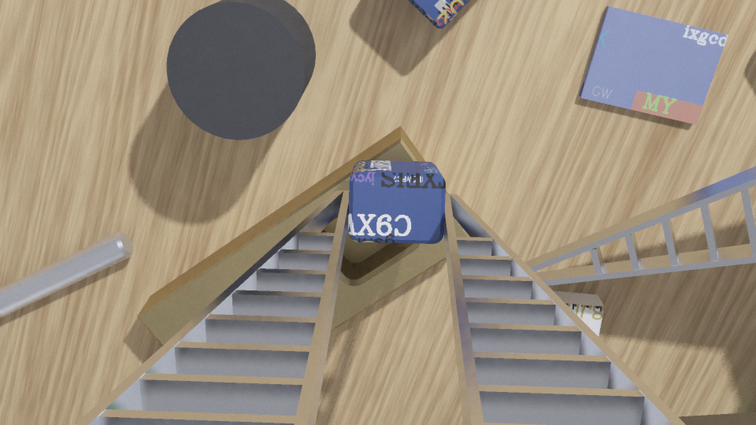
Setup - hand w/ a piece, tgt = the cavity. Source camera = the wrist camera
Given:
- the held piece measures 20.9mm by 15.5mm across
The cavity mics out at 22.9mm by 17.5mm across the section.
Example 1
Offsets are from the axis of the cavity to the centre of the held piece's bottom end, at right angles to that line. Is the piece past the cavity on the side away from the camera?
No
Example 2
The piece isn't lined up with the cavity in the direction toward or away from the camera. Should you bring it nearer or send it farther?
Farther
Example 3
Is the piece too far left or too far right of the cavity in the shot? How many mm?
Right, 6.7 mm
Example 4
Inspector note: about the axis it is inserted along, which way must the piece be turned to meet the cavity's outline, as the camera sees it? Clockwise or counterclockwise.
counterclockwise
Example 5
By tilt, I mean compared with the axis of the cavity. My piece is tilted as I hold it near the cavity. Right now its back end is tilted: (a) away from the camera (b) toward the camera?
b
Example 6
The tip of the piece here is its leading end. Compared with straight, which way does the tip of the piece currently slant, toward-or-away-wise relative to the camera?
Away from the camera
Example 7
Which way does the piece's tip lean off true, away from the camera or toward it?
Away
